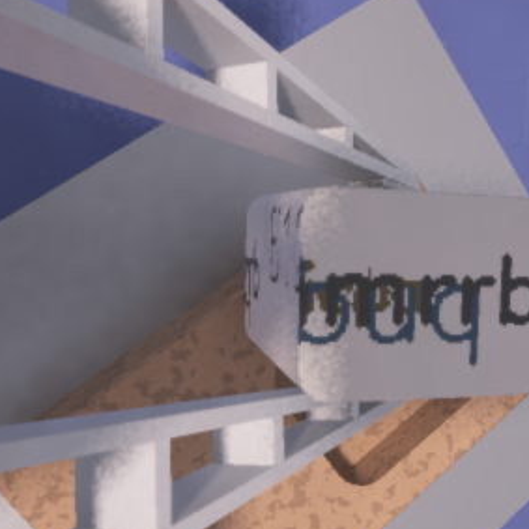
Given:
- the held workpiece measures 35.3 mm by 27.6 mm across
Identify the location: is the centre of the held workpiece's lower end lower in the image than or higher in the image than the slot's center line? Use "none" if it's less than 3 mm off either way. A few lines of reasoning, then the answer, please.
Leading end at [342, 273], slot at [389, 372]
Gap along the axis ≈ 5.9 mm
Pushed straight in, it lands at [332, 273]
Its miss has a component of 90.7 px up in the image
Scale that way ≈ 5.04 px/mm
Offset = 90.7 / 5.04 = 18.0 mm
=> Higher
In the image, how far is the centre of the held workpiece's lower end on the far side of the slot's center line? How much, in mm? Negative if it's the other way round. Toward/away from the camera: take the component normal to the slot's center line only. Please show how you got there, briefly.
Leading end at [342, 273], slot at [389, 372]
Gap along the axis ≈ 5.9 mm
Pushed straight in, it lands at [332, 273]
Its miss has a component of 70.4 px towards the camera
Scale that way ≈ 4.75 px/mm
Offset = 70.4 / 4.75 = 14.8 mm
=> -14.8
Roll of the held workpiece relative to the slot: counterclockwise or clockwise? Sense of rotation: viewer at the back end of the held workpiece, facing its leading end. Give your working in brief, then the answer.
Across its leading end, its midline runs from [340, 345] to [344, 199]
Matched to the slot, that would run from [382, 331] to [300, 211]
So it's rolled about 36° clockwise
=> Clockwise
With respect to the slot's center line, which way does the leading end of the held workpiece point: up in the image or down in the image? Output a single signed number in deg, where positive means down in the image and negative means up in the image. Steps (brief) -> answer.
Leading end at [342, 273]
30 mm back along its center line: [389, 285]
If it were straight, that would be at [406, 272]
The difference has a component of 15.9 px down in the image
At about 6.44 px/mm, that's 15.9 / 6.44 = 2.5 mm
Its back end leans asin(2.5 / 30) = 5° that way, so its leading end points up in the image
=> -5
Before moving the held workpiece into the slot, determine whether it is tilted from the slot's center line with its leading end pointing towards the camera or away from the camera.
Away
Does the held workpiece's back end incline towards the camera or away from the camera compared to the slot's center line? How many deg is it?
5° towards
